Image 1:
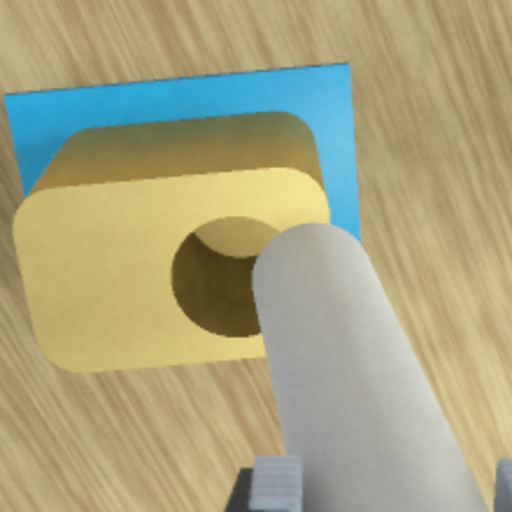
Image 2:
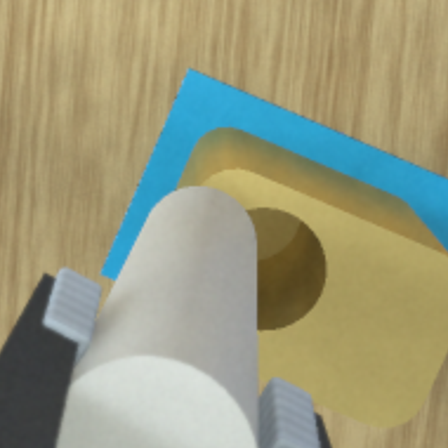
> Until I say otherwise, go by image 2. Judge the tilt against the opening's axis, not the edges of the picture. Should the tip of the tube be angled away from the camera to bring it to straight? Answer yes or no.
no

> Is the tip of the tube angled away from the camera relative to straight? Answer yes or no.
yes

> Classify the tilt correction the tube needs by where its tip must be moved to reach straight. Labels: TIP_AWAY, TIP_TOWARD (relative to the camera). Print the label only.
TIP_TOWARD

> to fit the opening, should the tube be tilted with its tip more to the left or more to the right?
left

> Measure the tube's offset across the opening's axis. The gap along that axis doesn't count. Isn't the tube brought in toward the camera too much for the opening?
Yes

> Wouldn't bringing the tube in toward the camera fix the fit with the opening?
No

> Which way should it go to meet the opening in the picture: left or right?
Right
